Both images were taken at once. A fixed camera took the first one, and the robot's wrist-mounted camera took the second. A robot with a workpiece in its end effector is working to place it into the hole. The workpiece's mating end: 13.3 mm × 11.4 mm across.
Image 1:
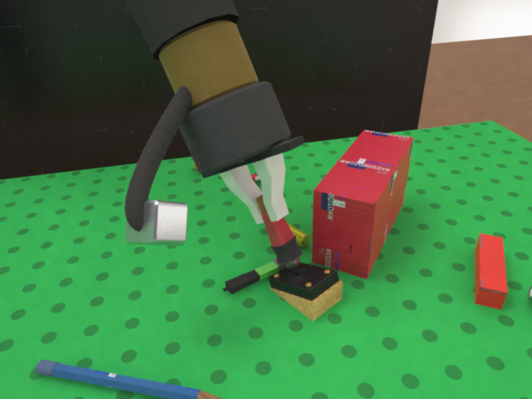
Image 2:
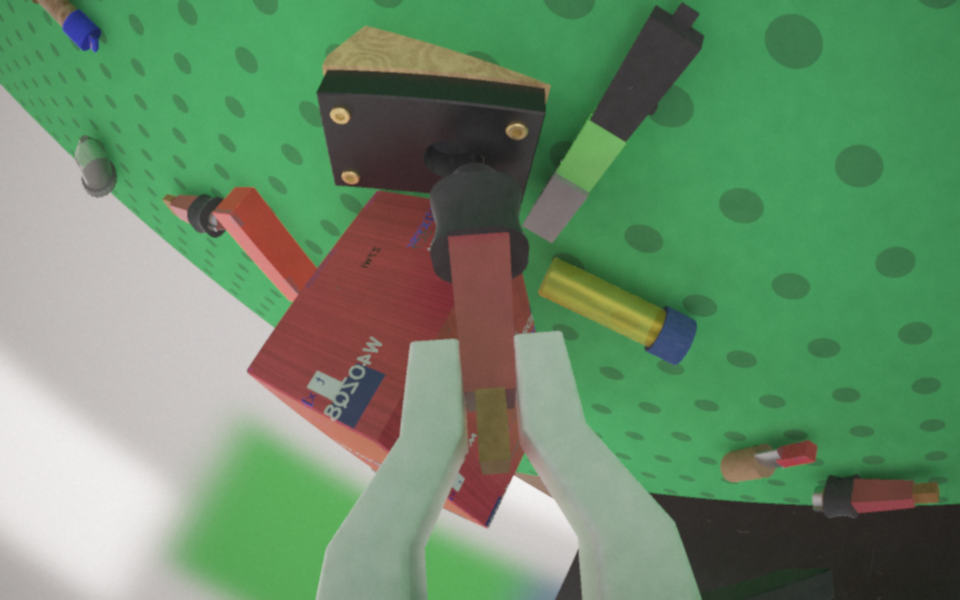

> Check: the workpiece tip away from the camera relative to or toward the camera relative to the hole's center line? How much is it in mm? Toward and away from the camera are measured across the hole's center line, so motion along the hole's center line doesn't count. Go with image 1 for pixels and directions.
6 mm away
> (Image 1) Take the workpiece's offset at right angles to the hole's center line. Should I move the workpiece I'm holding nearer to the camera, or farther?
I should move it nearer.
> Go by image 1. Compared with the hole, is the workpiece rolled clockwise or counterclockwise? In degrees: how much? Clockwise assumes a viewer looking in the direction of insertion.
8° counterclockwise
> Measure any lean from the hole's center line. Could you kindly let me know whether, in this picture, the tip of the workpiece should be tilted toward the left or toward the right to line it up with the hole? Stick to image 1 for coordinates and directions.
The tip should be tilted toward the left.
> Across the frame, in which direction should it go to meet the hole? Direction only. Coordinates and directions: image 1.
right
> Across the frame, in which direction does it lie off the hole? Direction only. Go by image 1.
left
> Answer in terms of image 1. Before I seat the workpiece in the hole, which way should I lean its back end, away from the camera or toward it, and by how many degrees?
Toward the camera, by 5 degrees.
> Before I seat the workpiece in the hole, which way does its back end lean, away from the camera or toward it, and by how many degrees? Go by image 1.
Away from the camera, by 5 degrees.
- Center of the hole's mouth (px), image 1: (298, 272)
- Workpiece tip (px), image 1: (293, 265)
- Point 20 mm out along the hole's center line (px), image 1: (292, 250)
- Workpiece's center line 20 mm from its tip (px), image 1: (284, 245)
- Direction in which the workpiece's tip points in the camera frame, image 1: [0.38, 0.91, 0.17]
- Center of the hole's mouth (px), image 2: (449, 159)
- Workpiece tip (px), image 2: (474, 178)
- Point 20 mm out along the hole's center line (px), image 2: (439, 224)
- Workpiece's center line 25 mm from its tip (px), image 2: (480, 265)
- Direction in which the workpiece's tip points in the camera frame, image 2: [-0.06, -0.87, 0.48]
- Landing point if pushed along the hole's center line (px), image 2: (475, 166)
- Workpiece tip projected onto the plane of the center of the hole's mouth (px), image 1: (294, 270)
